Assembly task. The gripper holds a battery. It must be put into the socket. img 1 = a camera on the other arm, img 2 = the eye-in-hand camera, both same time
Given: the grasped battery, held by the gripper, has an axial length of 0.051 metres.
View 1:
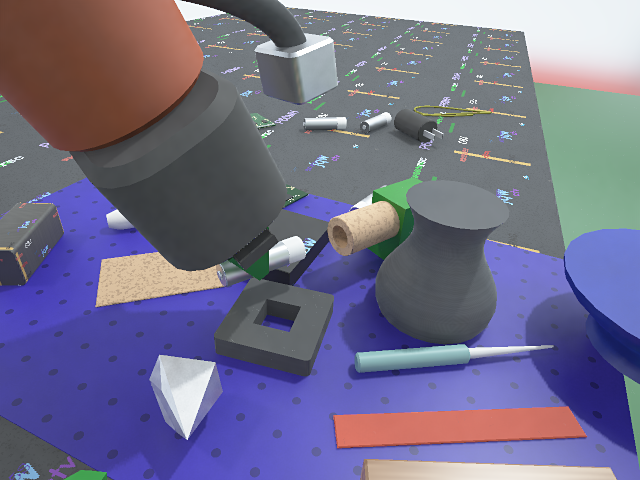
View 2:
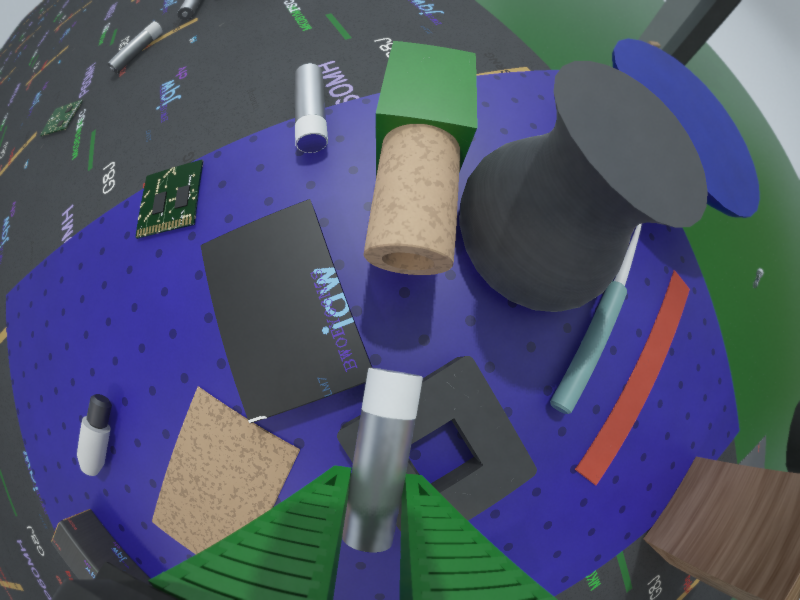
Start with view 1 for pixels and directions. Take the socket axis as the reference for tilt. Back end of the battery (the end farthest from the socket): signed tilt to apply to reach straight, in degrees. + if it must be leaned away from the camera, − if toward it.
-2°
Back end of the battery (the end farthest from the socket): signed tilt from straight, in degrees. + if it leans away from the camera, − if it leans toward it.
2°
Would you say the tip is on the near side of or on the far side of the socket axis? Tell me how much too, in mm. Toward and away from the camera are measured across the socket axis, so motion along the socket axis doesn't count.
near side, 2.3 mm
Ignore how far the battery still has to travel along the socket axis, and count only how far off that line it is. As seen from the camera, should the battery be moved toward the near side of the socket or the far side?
far
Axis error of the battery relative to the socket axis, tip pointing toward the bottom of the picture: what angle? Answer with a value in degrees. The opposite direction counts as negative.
1
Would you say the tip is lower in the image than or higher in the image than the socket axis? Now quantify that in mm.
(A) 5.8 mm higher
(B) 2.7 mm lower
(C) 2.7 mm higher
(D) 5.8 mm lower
C
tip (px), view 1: [299, 247]
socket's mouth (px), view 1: [339, 236]
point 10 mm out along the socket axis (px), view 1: [327, 241]
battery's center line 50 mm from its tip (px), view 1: [221, 275]
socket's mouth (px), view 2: [408, 262]
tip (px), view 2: [395, 371]
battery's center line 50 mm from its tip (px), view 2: [366, 540]
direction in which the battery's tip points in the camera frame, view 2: [0.16, -0.97, 0.19]
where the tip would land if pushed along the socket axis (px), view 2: [409, 258]
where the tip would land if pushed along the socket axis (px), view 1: [340, 232]
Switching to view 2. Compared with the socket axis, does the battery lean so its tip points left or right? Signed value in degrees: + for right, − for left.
3
